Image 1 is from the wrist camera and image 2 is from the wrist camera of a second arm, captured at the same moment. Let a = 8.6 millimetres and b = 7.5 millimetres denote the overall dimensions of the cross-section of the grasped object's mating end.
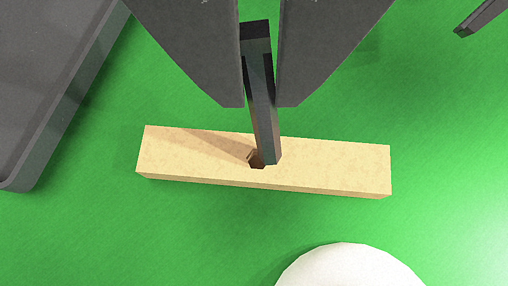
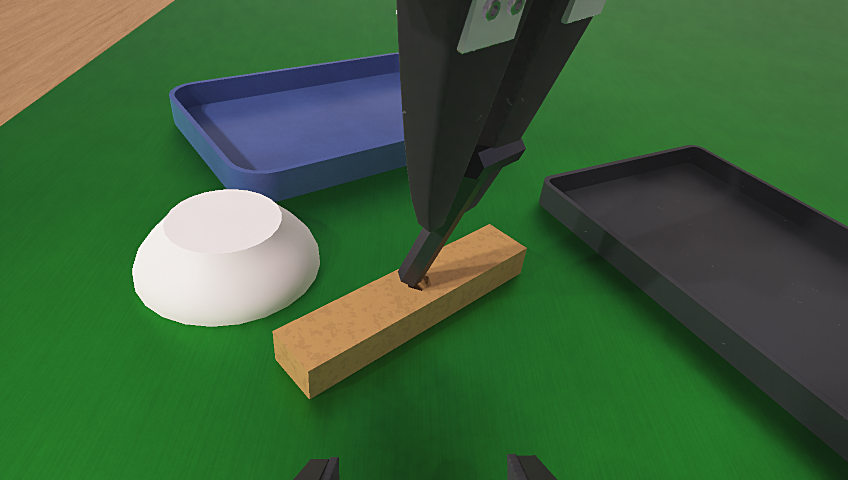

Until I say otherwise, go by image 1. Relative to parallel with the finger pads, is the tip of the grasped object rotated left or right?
Right
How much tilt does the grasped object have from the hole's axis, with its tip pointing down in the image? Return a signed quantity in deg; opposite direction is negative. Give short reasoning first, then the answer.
Tip at [270, 157]
50 mm back along its center line: [253, 47]
If it were straight, that would be at [277, 99]
The difference has a component of 58.3 px up in the image
At about 3.73 px/mm, that's 58.3 / 3.73 = 15.6 mm
Its upper end leans asin(15.6 / 50) = 18° that way, so its tip points down in the image
=> 18
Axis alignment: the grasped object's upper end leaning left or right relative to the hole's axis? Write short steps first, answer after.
Tip at [270, 157]
50 mm back along its center line: [253, 47]
If it were straight, that would be at [277, 99]
The difference has a component of 22.7 px left
At about 4.24 px/mm, that's 22.7 / 4.24 = 5.4 mm
Its upper end leans asin(5.4 / 50) = 6° that way, so its tip points right
=> Left
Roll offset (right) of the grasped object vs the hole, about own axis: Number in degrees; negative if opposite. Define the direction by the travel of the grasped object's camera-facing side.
8
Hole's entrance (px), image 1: [257, 158]
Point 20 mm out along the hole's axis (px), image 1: [257, 143]
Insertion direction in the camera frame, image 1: [0.02, 0.31, 0.95]
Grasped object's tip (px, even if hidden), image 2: [408, 277]
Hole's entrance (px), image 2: [418, 281]
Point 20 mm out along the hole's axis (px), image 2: [423, 235]
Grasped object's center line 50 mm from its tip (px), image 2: [474, 168]
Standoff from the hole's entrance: 4.3 mm
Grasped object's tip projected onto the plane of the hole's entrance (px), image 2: [407, 287]
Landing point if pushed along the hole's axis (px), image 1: [270, 160]
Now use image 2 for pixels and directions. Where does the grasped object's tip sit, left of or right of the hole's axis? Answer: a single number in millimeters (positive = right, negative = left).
-3.6
